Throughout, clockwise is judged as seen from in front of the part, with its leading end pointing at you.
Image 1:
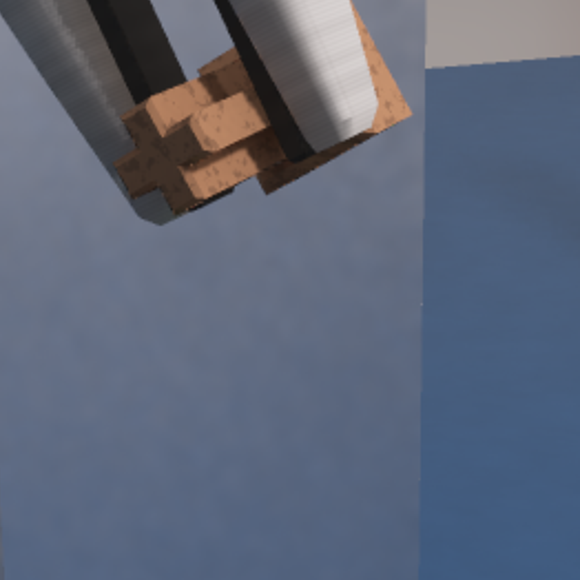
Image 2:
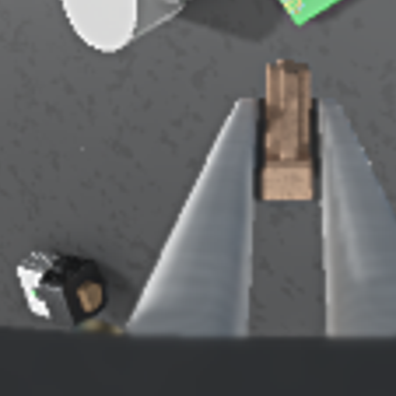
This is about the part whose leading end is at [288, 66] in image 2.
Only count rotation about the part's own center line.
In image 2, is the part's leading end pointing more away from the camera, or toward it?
toward
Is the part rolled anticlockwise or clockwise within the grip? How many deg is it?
4.0° anticlockwise
